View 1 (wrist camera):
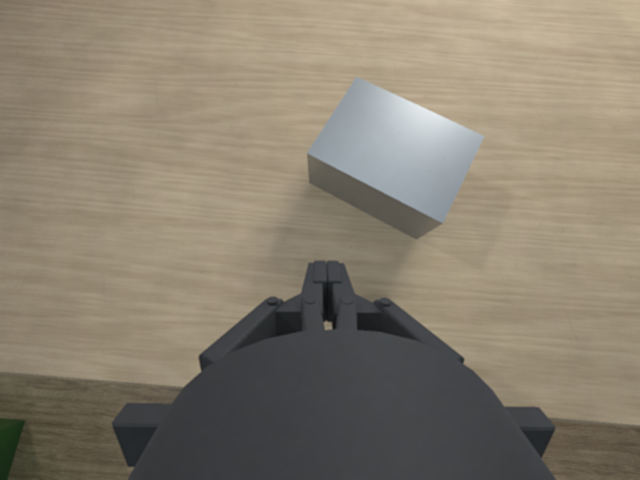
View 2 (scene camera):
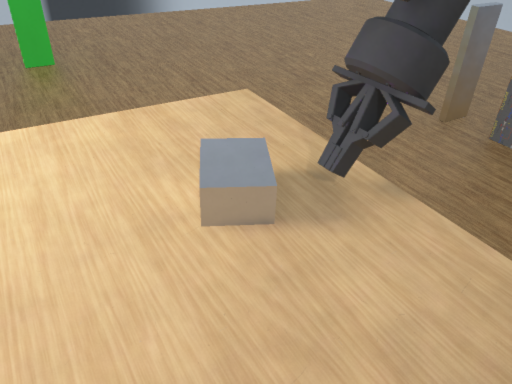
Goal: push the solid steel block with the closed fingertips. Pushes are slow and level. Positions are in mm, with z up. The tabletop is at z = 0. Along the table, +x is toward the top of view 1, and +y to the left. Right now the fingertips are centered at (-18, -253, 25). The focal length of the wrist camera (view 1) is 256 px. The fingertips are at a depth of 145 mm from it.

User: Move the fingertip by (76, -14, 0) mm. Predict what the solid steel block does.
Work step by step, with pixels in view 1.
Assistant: The push goes from (325, 279) to (347, 159).
In view 1, it goes mostly up.
The center of mass is at (387, 162). Projected to the push's height, it's at (390, 157).
The push's line passes left of the center of mass.
Pushing up, left of the center of mass, turns it clockwise.
Answer: It slides, and turns clockwise by about 25° (seen from above).

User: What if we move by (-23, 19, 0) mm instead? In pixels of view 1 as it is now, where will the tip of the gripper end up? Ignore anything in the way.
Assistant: (291, 322)

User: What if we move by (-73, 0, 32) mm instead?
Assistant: (329, 466)

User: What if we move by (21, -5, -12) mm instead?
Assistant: (332, 248)
